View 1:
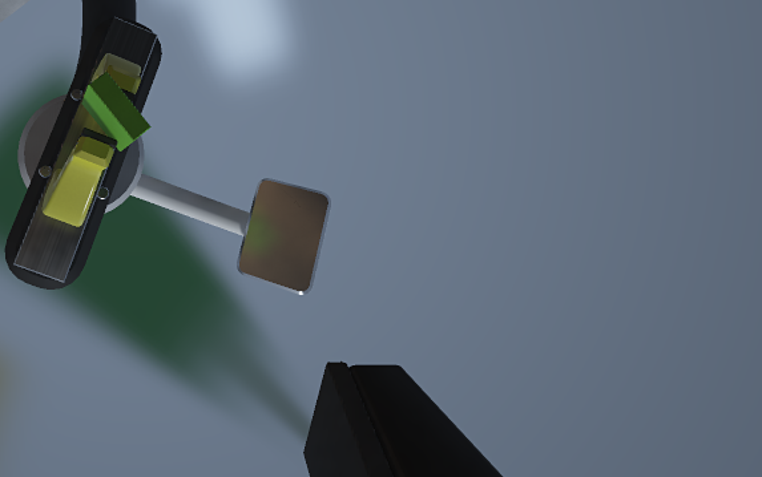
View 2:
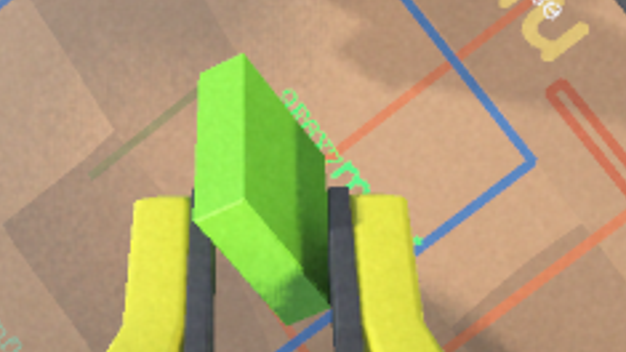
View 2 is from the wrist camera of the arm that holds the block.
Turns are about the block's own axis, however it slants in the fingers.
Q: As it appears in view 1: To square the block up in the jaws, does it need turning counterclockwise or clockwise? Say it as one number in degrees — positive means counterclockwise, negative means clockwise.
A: 30
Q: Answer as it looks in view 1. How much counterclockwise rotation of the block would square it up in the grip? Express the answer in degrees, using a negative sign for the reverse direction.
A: 30
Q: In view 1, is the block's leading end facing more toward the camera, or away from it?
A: Toward
